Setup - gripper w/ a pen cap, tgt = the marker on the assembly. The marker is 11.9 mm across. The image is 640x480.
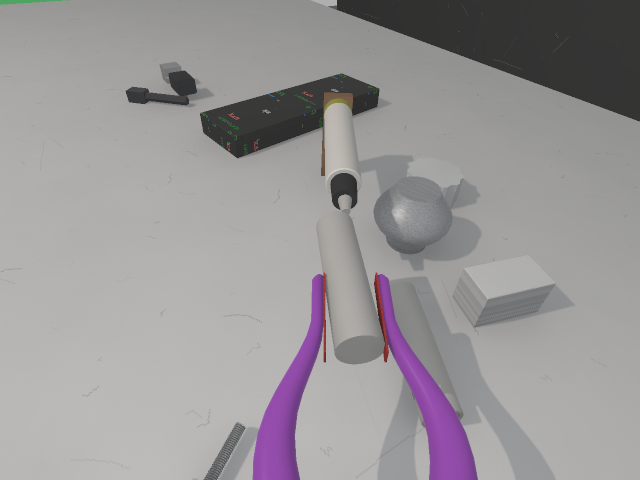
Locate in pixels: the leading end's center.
[334, 225]
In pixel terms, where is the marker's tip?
[345, 212]
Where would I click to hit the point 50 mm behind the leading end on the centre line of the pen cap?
[356, 331]
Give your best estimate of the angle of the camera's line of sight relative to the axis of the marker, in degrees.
38.3 deg
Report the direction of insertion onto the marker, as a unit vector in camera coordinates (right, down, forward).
[0.00, -0.66, 0.75]
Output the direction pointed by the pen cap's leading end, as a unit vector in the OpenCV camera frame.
[-0.10, -0.65, 0.75]
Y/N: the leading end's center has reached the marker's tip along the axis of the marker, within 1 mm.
no
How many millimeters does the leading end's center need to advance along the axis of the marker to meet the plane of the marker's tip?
5.3 mm
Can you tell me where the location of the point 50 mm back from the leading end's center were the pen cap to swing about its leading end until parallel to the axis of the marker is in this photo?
[339, 332]
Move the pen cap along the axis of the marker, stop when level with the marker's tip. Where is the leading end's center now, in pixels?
[334, 217]
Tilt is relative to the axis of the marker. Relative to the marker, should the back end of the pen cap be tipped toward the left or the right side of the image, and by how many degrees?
Toward the left side, 5.9 degrees
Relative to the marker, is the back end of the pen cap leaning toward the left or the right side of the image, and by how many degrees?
Toward the right side, 5.9 degrees
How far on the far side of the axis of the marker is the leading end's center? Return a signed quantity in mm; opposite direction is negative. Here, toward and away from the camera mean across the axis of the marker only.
2.2
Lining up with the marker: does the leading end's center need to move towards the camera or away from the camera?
towards
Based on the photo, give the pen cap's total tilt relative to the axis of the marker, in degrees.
5.9 deg
